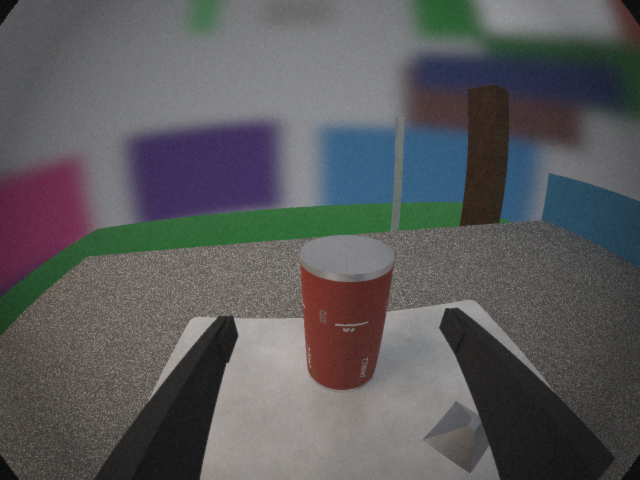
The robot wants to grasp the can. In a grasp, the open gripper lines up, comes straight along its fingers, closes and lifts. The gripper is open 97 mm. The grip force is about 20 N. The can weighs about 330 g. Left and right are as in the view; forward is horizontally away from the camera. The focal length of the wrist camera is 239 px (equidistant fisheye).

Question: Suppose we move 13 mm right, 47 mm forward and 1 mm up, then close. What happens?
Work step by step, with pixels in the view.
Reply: Open fingertips: [278, 275] and [429, 270]
Their height above the table: 118 mm
Way in: clear.
The fingers overlap it by 8 mm from their tips.
They meet a corner or a slope.
That's too steep for friction to hold.
Answer: It slips out as the fingers close.
